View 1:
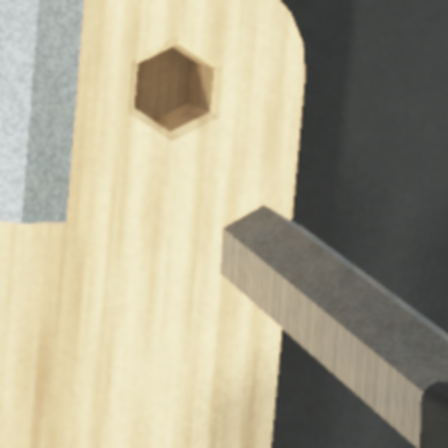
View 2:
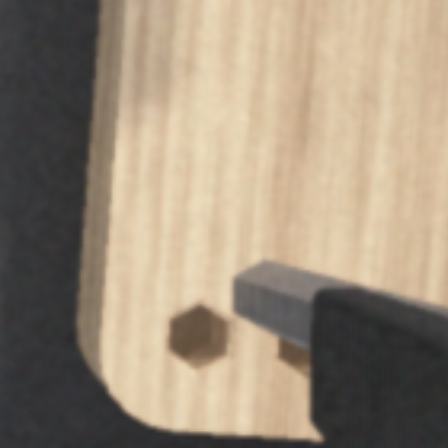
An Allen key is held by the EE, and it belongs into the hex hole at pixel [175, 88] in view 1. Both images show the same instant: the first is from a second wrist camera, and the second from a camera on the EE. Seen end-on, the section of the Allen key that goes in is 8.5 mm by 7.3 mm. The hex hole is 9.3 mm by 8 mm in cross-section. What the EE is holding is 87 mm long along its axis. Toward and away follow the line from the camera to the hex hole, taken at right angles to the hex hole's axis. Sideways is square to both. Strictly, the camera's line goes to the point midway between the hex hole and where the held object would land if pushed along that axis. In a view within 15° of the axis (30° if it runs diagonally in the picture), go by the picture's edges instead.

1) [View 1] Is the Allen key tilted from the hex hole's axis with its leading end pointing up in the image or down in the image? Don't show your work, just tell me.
up
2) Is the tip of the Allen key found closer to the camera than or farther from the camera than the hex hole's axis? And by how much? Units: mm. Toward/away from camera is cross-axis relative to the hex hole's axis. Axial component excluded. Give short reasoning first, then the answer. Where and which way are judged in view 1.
View 1: leading end at [259, 248], hex hole at [175, 88]
View 2: leading end at [263, 294], hex hole at [199, 338]
Let g be the gap along the axis, d the offset away from view 1's camera, and s the offset downward in view 1
s ≈ 10.5 mm
In view 1 it looks 12.2 mm out along the axis: 0.26 g + 0.96 d - 0.08 s = 12.2
In view 2 it looks 2.0 mm out along the axis: 0.29 g - 0.92 d - 0.25 s = 2.0
Solving: g = 31.8 mm, d = 5.0 mm
=> 5.0 mm farther
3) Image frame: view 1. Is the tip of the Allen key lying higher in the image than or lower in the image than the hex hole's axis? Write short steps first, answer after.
Leading end at [259, 248], hex hole at [175, 88]
Gap along the axis ≈ 31.7 mm
Pushed straight in, it lands at [173, 199]
Its miss has a component of 101.6 px down in the image
Scale that way ≈ 9.71 px/mm
Offset = 101.6 / 9.71 = 10.5 mm
=> lower
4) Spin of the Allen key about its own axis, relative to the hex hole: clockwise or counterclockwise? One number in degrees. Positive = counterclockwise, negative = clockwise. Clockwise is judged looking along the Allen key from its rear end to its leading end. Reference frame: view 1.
3
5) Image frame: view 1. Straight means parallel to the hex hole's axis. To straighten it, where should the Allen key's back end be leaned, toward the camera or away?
It should be leaned toward the camera.
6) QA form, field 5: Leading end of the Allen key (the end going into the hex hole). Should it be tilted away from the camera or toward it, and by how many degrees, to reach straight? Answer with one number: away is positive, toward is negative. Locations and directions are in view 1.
4°
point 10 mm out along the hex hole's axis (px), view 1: [200, 97]
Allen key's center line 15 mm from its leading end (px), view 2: [295, 305]
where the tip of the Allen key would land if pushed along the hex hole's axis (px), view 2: [200, 253]
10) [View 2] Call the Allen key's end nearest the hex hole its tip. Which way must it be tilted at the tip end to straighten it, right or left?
left
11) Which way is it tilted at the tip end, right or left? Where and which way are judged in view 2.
right
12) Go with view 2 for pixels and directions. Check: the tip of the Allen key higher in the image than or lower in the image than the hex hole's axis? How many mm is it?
11.6 mm higher
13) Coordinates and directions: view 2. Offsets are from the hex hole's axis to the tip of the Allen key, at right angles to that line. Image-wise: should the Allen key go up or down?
Down
